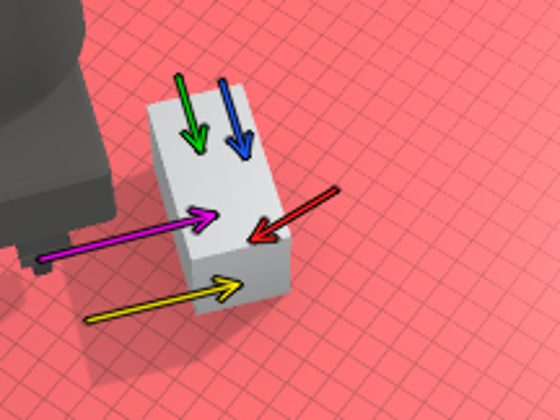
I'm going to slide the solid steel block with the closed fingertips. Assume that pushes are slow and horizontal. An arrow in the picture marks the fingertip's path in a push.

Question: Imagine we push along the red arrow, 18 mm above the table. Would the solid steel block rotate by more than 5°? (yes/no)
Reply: yes
